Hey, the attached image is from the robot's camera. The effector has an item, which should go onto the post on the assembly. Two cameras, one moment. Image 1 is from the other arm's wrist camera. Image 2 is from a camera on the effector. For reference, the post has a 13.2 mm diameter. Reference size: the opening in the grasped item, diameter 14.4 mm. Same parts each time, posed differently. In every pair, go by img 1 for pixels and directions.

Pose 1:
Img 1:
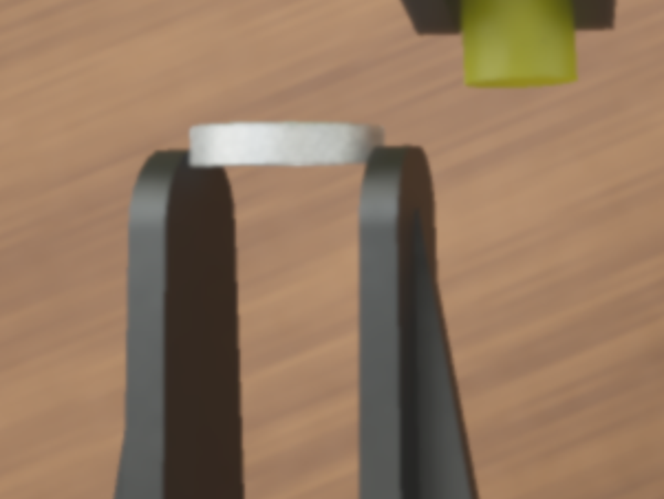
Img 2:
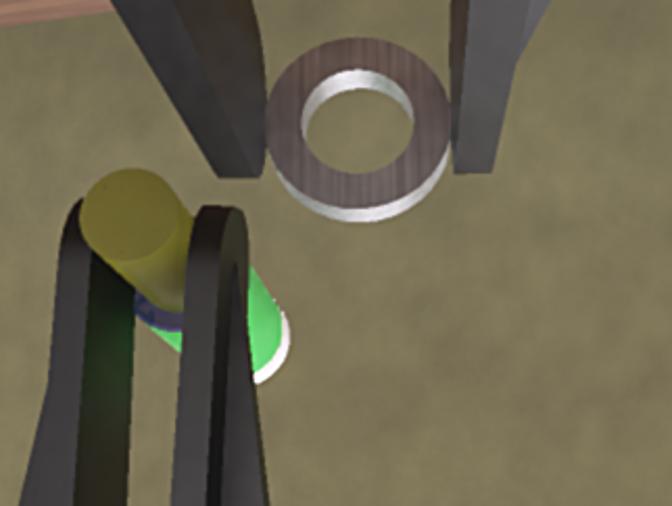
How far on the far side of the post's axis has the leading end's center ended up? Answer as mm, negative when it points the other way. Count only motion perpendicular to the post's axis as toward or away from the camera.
+16.1
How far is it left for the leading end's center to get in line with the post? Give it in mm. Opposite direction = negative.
-28.1
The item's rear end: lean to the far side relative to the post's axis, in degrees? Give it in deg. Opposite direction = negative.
0
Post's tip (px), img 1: [521, 82]
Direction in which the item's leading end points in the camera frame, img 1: [-0.02, -1.00, 0.00]

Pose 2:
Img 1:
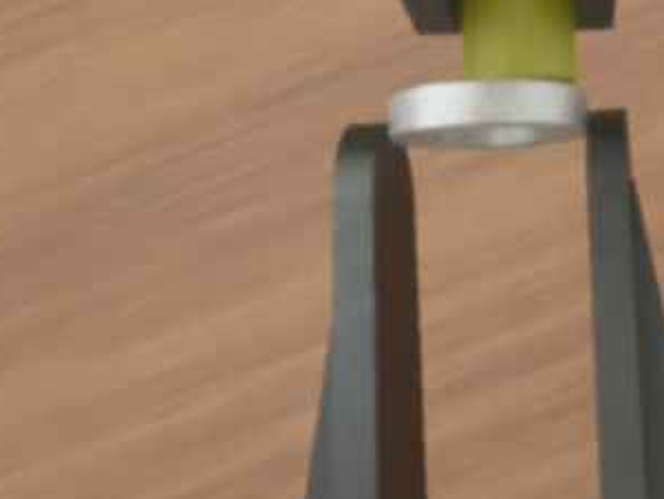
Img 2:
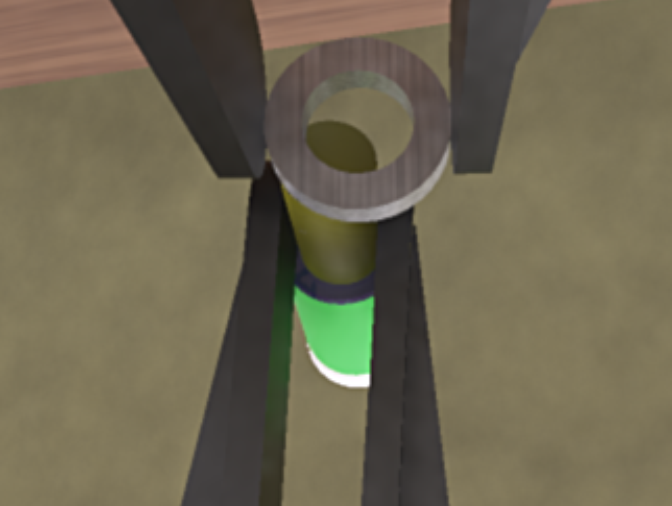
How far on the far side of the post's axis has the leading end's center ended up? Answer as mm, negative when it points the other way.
+3.8
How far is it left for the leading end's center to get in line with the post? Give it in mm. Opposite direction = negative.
-3.9
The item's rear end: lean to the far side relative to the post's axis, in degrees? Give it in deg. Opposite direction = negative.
-5
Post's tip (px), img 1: [521, 82]
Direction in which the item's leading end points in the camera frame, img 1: [-0.04, -0.99, 0.10]
